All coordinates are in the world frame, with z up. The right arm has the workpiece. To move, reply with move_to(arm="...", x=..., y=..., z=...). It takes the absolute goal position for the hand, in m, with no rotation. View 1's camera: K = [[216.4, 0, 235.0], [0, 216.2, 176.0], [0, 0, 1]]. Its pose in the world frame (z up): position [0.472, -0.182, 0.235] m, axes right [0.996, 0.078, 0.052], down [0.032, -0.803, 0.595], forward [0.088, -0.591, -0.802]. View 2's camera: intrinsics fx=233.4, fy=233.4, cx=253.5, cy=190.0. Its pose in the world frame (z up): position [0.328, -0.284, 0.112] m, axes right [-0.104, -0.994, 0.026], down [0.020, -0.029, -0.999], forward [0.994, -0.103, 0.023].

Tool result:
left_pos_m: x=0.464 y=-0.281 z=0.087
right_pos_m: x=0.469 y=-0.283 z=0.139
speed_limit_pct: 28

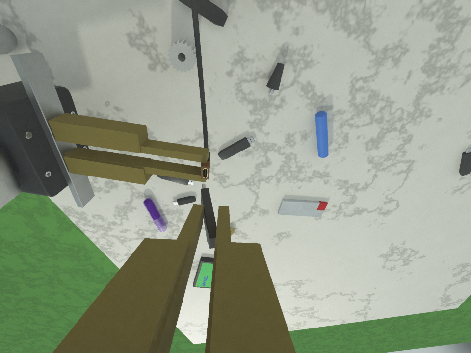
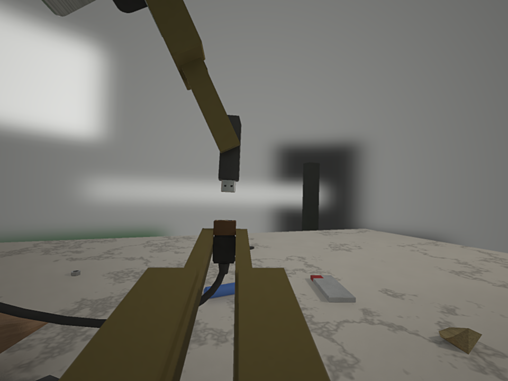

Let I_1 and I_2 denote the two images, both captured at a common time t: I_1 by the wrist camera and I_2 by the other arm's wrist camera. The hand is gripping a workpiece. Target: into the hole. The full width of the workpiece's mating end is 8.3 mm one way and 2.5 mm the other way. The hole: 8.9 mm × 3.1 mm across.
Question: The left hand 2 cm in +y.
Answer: move_to(arm="left", x=0.464, y=-0.261, z=0.087)

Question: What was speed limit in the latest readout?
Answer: 28%

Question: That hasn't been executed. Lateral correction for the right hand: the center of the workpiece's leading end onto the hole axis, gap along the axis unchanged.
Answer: move_to(arm="right", x=0.470, y=-0.282, z=0.139)
